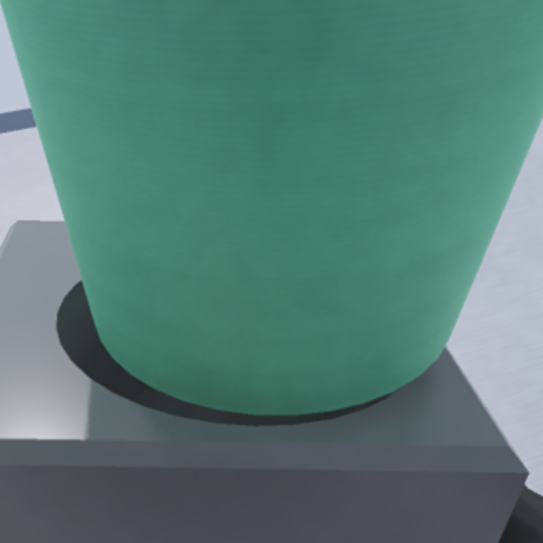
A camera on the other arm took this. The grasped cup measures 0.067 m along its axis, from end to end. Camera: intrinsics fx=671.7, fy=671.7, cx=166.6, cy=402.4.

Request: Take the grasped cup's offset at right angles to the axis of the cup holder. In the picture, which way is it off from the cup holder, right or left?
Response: right

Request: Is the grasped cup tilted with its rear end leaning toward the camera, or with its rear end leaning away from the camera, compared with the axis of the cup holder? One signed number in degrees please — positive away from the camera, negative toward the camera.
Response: -7.0

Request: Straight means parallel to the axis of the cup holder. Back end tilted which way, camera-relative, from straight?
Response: Toward the camera.
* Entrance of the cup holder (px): (236, 315)
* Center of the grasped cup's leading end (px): (267, 294)
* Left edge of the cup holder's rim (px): (63, 299)
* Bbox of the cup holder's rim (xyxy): [56, 244, 421, 425]
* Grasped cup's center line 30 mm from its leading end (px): (279, 41)
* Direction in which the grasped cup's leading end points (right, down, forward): [0.06, 0.74, 0.67]
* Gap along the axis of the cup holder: 3.3 mm
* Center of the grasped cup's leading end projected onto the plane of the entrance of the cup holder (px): (265, 317)
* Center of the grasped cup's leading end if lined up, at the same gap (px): (238, 293)
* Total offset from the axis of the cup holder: 3.8 mm
